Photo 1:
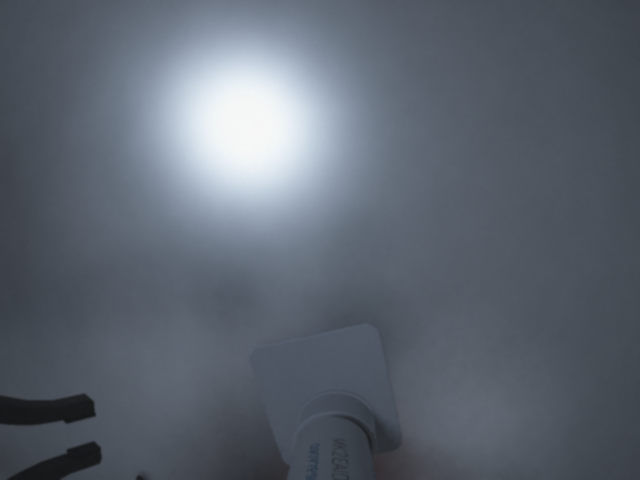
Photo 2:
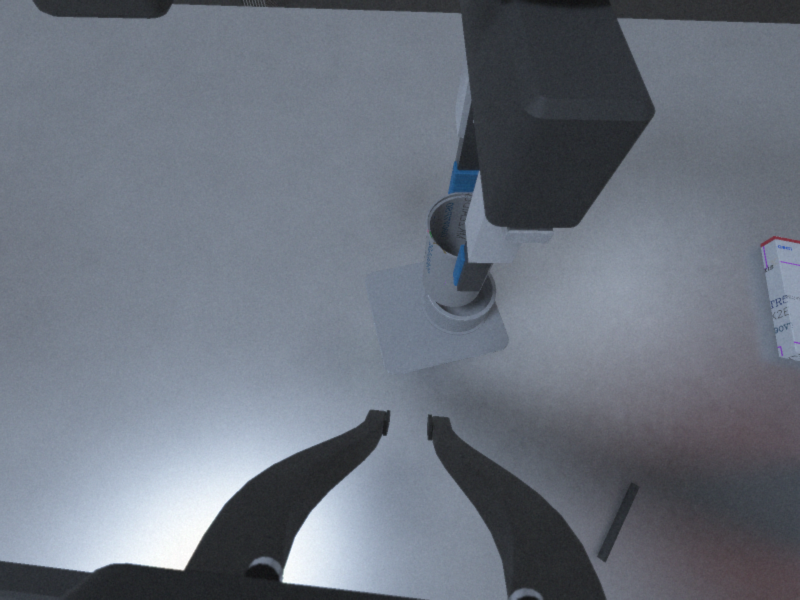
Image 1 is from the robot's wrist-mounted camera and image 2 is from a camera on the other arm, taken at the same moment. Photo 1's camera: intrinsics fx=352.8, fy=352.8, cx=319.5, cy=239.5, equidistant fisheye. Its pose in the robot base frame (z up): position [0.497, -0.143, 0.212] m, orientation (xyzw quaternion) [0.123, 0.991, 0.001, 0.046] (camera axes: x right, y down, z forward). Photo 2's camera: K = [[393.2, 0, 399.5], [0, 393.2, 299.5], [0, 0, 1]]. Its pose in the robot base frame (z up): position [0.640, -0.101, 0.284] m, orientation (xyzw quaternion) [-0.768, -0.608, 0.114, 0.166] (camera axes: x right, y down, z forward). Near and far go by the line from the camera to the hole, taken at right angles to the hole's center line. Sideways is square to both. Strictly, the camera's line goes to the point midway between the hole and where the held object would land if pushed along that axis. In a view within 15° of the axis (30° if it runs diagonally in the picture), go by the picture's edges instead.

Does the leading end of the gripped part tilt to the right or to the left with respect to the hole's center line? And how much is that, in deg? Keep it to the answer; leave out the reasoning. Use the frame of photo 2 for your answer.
1° right
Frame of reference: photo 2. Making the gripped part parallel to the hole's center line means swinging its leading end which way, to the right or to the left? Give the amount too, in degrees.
1° left
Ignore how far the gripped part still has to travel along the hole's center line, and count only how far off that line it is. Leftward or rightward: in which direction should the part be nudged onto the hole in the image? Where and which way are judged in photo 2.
Rightward
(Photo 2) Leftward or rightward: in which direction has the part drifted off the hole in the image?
Leftward
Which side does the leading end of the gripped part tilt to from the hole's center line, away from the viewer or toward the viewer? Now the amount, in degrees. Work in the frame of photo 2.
3° toward
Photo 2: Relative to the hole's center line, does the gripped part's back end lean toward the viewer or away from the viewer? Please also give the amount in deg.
3° away
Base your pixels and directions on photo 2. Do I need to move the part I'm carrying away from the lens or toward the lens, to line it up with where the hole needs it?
I need to move it away from the lens.
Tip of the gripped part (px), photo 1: [331, 447]
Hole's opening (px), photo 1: [334, 447]
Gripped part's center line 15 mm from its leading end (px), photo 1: [331, 462]
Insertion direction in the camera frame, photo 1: [0.09, -0.01, 1.00]
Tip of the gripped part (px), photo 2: [451, 280]
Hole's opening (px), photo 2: [461, 287]
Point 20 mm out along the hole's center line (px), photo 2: [466, 274]
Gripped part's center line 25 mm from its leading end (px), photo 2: [457, 260]
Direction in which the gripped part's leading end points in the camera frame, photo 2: [-0.02, 0.45, 0.89]
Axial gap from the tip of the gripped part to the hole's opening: 12.5 mm
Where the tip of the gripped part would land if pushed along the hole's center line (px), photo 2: [449, 288]
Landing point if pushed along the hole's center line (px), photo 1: [333, 435]
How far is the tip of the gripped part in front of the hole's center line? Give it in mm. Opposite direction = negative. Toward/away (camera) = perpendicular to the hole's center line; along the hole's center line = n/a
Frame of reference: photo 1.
8.9
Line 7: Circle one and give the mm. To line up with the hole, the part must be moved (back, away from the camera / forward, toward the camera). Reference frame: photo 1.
Back, away from the camera, 8.9 mm
